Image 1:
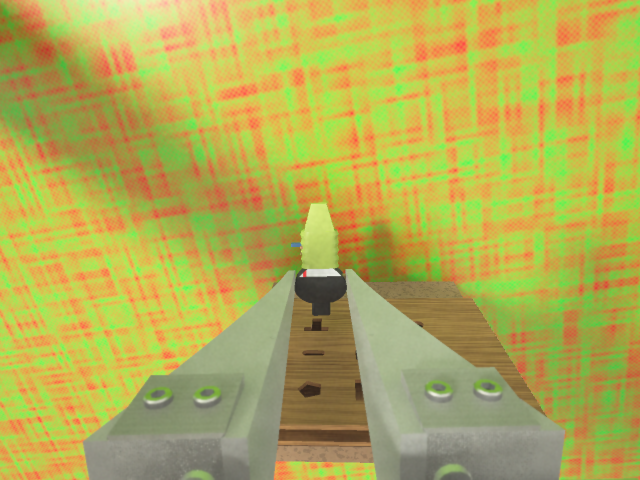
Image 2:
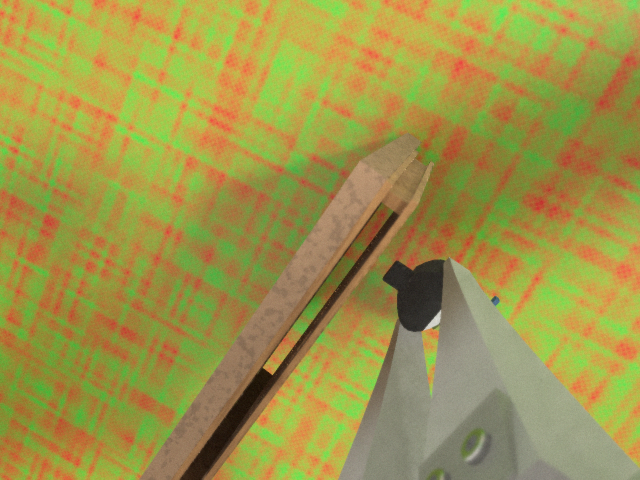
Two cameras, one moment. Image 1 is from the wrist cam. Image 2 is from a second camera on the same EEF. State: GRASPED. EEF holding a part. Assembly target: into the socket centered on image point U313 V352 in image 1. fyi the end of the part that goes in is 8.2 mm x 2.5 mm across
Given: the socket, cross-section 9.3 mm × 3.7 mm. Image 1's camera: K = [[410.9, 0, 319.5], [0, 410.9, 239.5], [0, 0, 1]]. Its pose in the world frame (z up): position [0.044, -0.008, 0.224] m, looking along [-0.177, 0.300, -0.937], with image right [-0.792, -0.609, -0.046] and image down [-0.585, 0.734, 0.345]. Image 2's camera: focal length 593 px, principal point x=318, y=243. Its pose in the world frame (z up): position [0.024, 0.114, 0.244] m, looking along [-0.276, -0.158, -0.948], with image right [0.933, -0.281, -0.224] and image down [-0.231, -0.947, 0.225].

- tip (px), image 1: x=321, y=314
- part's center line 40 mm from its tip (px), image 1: x=319, y=225
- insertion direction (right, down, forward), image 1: [0.03, 0.94, 0.34]
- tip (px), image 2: x=389, y=269
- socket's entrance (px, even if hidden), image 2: x=366, y=263
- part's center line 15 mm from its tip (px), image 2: x=428, y=296
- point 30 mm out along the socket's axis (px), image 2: x=452, y=326
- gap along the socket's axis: 7.6 mm
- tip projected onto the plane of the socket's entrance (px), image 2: x=369, y=255
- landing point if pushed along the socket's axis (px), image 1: x=321, y=329
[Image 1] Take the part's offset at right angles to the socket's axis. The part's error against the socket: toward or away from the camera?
Away
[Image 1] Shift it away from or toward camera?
Toward
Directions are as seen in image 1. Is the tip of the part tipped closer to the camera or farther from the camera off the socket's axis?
closer
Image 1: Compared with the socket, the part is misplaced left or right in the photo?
Right
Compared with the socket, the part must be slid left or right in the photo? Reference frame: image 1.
Left
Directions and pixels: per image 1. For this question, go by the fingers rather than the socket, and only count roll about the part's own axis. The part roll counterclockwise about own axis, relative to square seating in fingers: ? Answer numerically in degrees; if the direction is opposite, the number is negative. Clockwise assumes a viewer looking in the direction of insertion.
0.0
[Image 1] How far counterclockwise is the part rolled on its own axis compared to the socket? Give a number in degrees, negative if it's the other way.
3.2
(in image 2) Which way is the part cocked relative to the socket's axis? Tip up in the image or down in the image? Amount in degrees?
down, 2.1°
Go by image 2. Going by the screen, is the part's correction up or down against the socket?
The correction is down on the screen.
